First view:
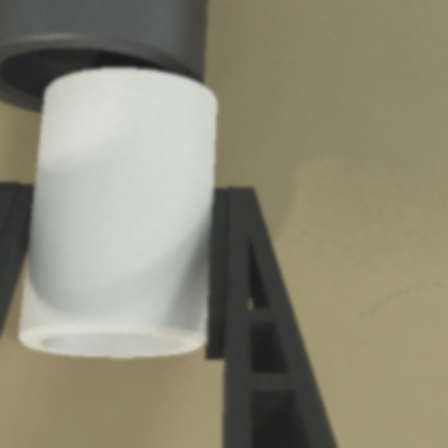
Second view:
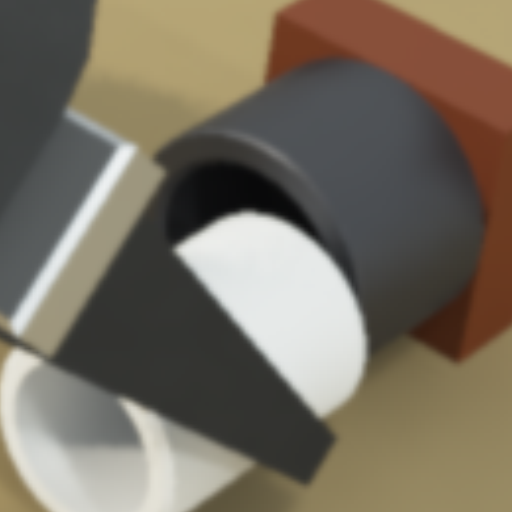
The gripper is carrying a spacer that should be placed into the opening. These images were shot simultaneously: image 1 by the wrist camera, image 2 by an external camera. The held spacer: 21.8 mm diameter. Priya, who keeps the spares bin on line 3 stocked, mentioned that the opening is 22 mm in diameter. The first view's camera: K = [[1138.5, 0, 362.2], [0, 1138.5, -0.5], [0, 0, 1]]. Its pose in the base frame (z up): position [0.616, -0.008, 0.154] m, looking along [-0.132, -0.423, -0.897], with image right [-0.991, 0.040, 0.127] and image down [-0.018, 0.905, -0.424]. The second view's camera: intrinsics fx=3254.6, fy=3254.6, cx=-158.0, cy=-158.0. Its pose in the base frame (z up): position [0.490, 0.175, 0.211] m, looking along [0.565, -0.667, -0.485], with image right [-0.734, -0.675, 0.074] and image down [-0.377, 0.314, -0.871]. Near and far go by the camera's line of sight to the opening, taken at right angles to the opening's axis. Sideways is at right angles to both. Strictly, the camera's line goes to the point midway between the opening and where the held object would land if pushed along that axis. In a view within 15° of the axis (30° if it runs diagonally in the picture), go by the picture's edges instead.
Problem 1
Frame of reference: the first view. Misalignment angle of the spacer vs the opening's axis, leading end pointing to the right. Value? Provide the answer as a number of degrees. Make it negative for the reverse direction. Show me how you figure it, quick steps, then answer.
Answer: Leading end at (132, 100)
30 mm back along its center line: (113, 338)
If it were straight, that would be at (113, 338)
The difference has a component of 0.0 px to the left
At about 8.6 px/mm, that's 0.0 / 8.6 = 0.0 mm
Its rear end leans asin(0.0 / 30) = 0° that way
Final answer: 0
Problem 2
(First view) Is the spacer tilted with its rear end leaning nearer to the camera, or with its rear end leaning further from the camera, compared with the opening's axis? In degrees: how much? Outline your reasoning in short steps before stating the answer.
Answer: If it were straight, the spacer would be seen about 70° from end-on
It's seen about 70° from end-on
Its rear end leans 70 - 70 = 0°
Final answer: 0°
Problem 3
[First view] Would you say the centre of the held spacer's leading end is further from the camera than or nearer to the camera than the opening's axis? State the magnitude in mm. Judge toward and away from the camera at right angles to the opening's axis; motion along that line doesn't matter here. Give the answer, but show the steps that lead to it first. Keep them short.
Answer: The first view: leading end at (132, 100), opening at (87, 83)
The second view: leading end at (276, 314), opening at (243, 265)
Let g be the gap along the axis, d the offset away from the first view's camera, and s the offset to the right in the first view
s ≈ 5.7 mm
In the first view it looks 1.8 mm out along the axis: 0.94 g + 0.35 d - 0.01 s = 1.8
In the second view it looks 5.9 mm across the axis (down is positive): 0.52 d + 0.85 s = 5.9
Solving: g = 1.2 mm, d = 2.0 mm
Final answer: further, 2.0 mm
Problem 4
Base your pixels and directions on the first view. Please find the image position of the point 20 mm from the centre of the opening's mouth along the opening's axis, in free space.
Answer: (73, 238)
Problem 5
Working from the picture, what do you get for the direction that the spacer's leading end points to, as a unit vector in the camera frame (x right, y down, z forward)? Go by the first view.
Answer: [-0.01, -0.90, 0.43]
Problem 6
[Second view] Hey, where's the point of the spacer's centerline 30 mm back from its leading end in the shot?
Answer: (85, 440)
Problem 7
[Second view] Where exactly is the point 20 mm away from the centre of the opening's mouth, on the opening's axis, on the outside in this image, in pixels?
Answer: (119, 344)
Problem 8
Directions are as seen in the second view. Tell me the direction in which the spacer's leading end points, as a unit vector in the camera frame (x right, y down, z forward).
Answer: [0.69, -0.30, 0.65]
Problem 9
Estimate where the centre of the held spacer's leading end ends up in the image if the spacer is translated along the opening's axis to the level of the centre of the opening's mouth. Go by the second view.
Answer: (283, 310)
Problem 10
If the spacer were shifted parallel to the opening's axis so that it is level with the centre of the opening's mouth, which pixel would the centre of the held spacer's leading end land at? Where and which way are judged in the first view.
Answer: (132, 91)
